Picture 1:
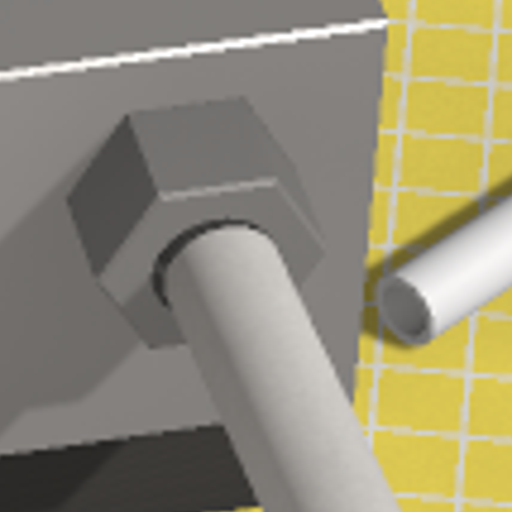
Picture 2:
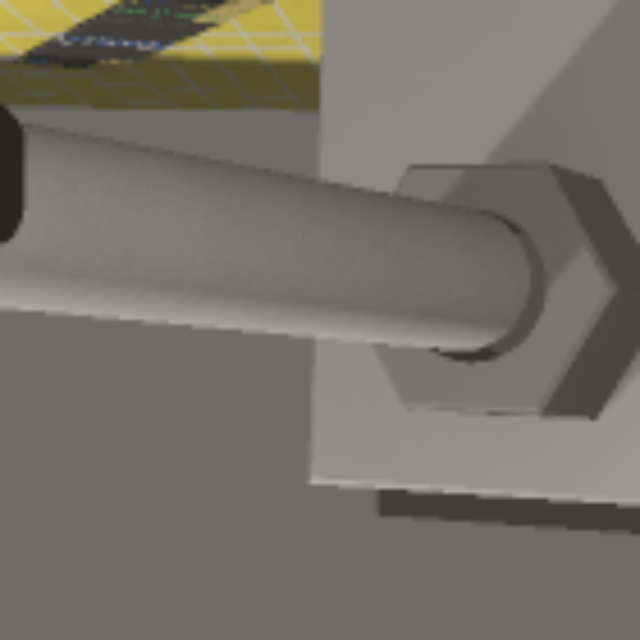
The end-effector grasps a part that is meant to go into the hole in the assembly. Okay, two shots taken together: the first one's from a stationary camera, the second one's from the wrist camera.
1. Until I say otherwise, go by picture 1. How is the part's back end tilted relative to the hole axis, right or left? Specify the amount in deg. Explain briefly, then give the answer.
Leading end at (221, 273)
20 mm back along its center line: (293, 429)
If it were straight, that would be at (284, 433)
The difference has a component of 10.1 px right
At about 12.32 px/mm, that's 10.1 / 12.32 = 0.8 mm
Its back end leans asin(0.8 / 20) = 2° that way, so its leading end points left
Final answer: 2° right
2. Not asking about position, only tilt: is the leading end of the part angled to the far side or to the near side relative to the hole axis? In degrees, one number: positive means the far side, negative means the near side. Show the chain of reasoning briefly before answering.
Leading end at (221, 273)
20 mm back along its center line: (293, 429)
If it were straight, that would be at (284, 433)
The difference has a component of 0.8 px to the near side
At about 8.47 px/mm, that's 0.8 / 8.47 = 0.1 mm
Its back end leans asin(0.1 / 20) = 0° that way
Final answer: 0
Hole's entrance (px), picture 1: (213, 267)
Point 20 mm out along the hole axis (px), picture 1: (276, 428)
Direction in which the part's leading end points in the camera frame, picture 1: [-0.23, -0.65, 0.72]
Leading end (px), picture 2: (461, 279)
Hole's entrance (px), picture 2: (471, 286)
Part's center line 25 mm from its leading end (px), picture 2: (290, 255)
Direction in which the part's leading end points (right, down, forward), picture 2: [0.66, 0.10, 0.74]
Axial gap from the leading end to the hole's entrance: 0.4 mm
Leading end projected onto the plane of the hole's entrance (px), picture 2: (463, 279)
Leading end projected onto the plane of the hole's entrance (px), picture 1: (220, 270)
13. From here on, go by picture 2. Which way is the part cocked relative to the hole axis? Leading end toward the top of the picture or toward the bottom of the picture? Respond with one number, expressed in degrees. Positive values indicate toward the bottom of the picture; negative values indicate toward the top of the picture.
-1
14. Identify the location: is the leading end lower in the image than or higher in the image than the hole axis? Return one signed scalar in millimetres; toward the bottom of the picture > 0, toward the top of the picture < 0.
-0.3
